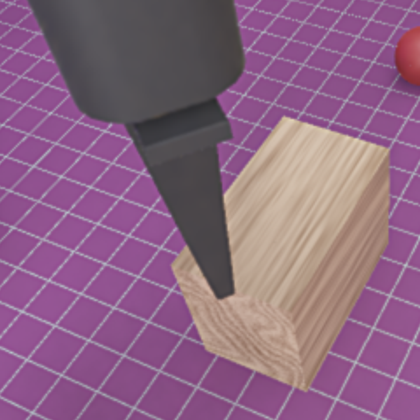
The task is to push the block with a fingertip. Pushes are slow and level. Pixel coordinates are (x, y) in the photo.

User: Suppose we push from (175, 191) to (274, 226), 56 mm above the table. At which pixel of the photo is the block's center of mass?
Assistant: (295, 252)

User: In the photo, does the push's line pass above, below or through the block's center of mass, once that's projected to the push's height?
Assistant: Through it

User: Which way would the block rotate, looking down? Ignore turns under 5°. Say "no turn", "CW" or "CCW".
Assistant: no turn
